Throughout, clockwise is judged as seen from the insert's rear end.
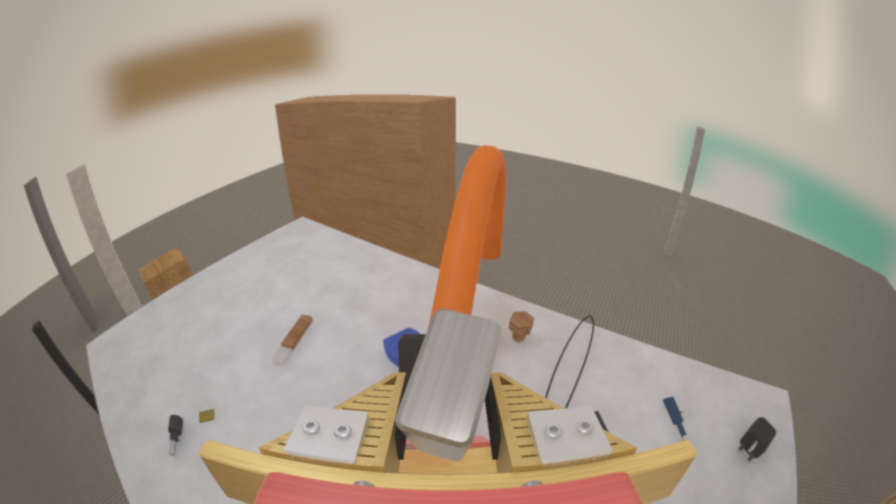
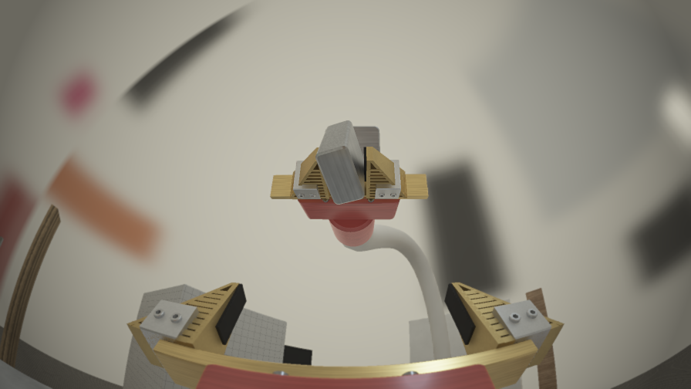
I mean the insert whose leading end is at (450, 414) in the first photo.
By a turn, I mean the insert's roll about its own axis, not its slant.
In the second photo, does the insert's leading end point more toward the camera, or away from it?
toward

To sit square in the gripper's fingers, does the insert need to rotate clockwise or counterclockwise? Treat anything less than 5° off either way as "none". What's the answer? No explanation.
counterclockwise

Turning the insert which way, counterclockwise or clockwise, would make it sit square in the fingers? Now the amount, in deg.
16.3° counterclockwise
